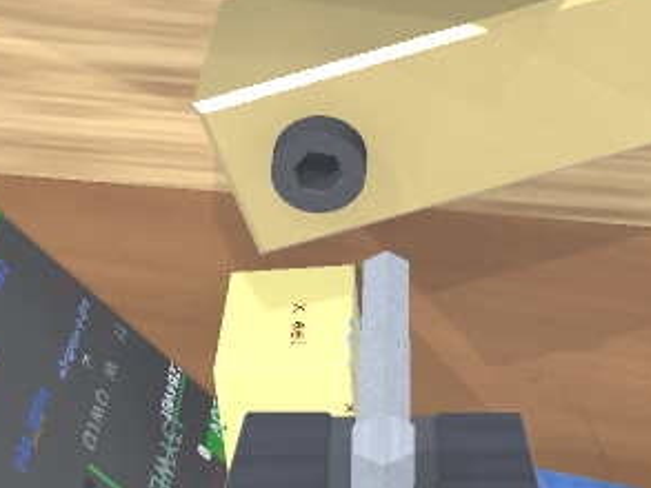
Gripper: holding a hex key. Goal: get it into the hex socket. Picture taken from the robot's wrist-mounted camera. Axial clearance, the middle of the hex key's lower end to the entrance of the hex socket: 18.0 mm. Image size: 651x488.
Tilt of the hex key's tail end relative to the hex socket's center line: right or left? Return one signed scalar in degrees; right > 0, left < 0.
0

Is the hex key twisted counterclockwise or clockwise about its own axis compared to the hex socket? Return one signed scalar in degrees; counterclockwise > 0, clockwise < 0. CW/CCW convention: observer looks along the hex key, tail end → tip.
-19

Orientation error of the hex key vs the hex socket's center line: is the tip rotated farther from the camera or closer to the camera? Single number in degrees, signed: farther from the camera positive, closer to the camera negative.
2
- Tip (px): [386, 270]
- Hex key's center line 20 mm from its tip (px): [384, 399]
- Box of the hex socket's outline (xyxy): [295, 154, 341, 192]
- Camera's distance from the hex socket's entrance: 17.1 cm
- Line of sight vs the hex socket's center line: 35 deg
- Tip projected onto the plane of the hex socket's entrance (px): [387, 175]
